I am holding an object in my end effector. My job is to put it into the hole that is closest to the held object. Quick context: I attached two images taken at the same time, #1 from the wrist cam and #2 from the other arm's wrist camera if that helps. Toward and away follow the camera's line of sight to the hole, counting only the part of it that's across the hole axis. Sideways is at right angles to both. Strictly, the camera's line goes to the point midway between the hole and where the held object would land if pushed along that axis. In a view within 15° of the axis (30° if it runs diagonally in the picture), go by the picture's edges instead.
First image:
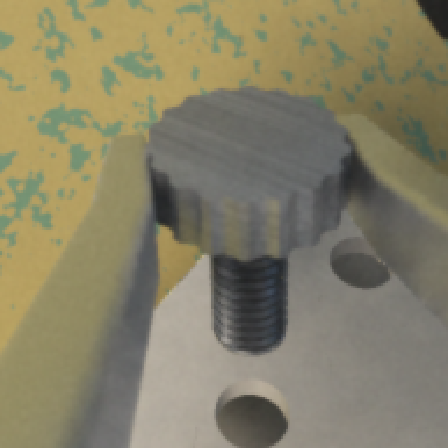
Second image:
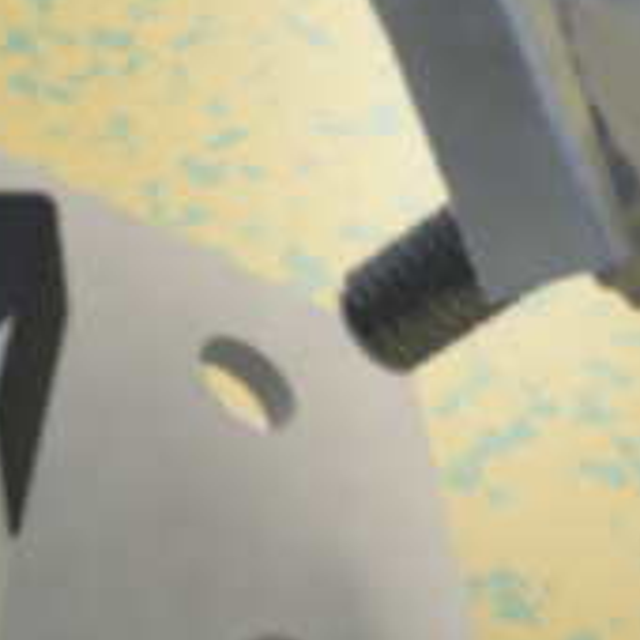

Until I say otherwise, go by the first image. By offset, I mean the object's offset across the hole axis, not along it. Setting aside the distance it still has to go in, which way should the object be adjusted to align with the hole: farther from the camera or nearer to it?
Nearer

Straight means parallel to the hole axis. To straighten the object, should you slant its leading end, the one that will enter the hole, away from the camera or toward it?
away

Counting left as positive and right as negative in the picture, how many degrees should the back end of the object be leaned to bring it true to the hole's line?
-2°

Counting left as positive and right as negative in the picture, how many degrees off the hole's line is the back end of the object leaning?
2°

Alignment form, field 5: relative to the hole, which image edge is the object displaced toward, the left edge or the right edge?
Left edge

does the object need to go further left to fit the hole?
no
